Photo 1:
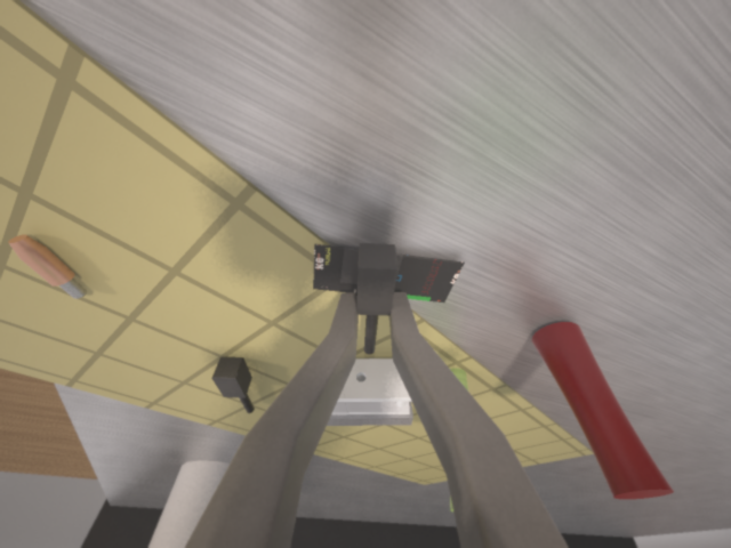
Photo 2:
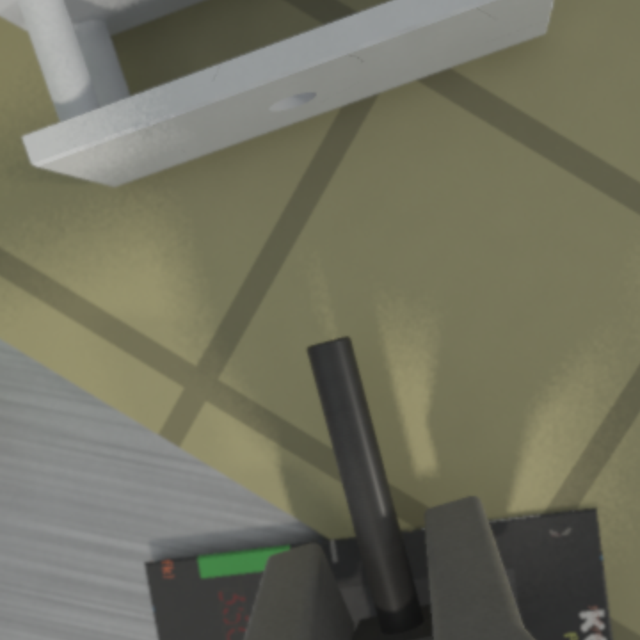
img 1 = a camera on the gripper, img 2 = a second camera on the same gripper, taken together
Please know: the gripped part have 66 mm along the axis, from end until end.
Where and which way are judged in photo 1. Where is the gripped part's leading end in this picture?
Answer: [369, 349]
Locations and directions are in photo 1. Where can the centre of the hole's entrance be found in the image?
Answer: [361, 377]
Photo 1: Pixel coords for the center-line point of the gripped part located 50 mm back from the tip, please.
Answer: [375, 284]
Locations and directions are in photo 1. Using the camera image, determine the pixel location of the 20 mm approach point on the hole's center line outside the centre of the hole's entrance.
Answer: [359, 359]
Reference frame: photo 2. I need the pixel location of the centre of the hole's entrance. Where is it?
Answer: [293, 101]
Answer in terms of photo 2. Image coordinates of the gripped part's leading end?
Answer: [327, 341]
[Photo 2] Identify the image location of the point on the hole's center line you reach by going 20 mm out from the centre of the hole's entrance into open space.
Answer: [343, 258]
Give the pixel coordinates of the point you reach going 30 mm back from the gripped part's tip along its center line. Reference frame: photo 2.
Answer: [386, 564]
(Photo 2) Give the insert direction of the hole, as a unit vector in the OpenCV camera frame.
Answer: [-0.31, -0.95, -0.11]
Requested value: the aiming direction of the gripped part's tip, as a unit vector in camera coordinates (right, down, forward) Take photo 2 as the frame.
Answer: [-0.25, -0.96, -0.11]
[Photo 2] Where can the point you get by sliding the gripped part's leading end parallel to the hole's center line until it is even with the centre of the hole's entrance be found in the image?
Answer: [254, 117]
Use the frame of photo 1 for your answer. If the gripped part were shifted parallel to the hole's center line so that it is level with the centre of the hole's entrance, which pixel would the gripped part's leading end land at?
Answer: [370, 376]
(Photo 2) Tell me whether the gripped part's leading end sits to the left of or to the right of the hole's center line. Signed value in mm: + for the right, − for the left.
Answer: -5.1
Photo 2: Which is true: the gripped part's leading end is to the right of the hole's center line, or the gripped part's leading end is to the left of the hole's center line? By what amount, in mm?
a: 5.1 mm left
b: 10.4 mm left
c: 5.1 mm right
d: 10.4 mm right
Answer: a
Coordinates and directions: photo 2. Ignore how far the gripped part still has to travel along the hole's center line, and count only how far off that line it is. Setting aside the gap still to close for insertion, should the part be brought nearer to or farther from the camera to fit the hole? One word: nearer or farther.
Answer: nearer
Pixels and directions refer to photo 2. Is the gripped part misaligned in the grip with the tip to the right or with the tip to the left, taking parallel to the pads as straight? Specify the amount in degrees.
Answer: Right, 4°
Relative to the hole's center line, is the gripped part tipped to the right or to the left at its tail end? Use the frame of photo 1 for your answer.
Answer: Right
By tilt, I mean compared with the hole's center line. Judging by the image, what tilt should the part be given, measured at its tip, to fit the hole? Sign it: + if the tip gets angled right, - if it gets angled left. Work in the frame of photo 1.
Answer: 4°
